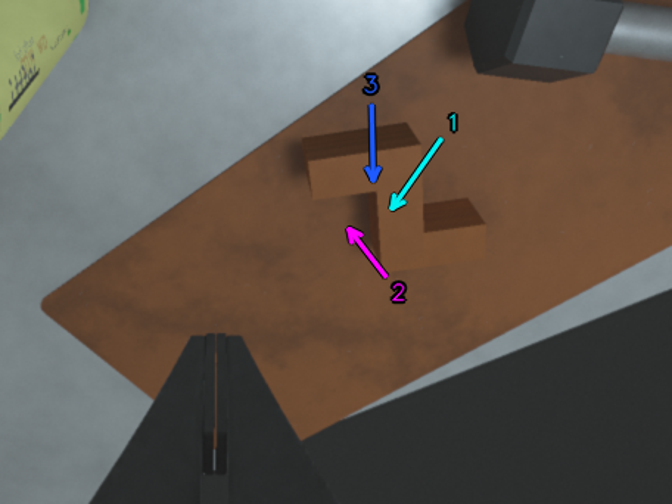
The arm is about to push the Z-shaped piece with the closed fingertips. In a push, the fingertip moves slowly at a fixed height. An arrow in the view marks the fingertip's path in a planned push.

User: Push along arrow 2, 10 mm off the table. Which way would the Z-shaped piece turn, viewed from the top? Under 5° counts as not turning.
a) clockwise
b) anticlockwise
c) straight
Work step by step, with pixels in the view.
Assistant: The push goes from (385, 276) to (349, 229).
In the view, it goes mostly up.
The center of mass is at (394, 198).
The push's line passes left of the center of mass.
Pushing up, left of the center of mass, turns it clockwise.
Answer: a
